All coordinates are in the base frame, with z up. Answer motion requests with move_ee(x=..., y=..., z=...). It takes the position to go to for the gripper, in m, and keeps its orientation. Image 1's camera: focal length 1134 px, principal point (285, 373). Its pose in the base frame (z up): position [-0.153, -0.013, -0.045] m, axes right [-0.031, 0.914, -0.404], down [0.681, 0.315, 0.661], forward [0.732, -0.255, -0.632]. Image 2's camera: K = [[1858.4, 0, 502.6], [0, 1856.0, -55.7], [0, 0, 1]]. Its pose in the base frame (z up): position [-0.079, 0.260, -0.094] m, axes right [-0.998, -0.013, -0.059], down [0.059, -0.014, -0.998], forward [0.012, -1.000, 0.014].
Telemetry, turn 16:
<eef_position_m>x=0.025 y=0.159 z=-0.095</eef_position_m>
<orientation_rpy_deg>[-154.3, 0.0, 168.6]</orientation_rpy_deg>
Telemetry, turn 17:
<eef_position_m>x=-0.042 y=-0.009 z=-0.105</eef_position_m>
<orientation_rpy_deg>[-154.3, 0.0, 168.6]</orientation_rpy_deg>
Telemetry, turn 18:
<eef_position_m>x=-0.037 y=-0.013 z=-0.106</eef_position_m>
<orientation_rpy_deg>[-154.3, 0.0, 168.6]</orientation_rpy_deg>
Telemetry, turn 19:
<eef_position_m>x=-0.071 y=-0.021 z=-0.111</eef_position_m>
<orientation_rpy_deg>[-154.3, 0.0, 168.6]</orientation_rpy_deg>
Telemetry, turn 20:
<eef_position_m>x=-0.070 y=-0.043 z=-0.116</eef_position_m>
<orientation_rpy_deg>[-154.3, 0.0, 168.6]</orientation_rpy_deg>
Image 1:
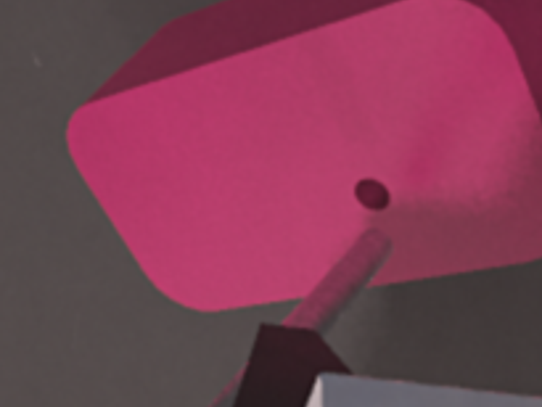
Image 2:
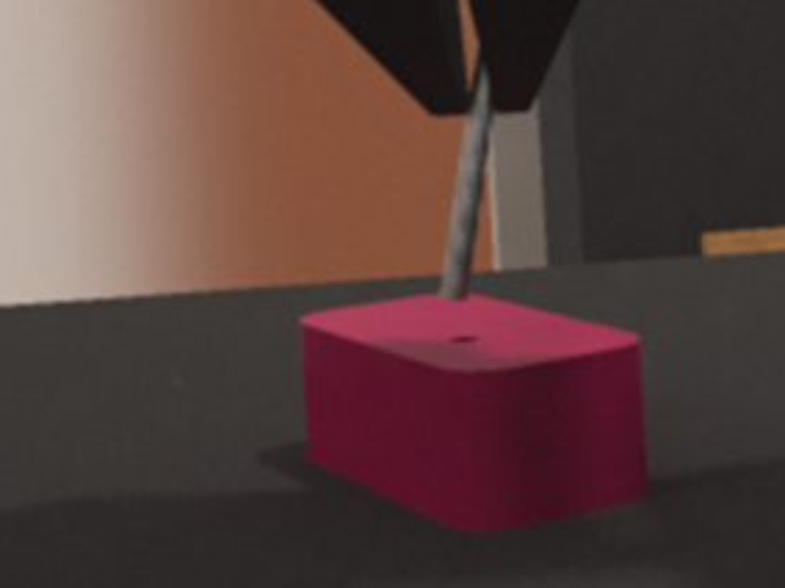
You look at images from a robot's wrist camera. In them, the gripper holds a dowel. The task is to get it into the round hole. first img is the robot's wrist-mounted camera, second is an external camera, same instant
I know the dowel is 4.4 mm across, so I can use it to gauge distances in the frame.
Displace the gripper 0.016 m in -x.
move_ee(x=-0.086, y=-0.043, z=-0.116)
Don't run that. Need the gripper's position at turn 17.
x=-0.042 y=-0.009 z=-0.105
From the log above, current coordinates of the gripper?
x=-0.070 y=-0.043 z=-0.116
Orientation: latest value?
[-154.3, 0.0, 168.6]
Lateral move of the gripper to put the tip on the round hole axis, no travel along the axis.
move_ee(x=-0.071, y=-0.046, z=-0.116)
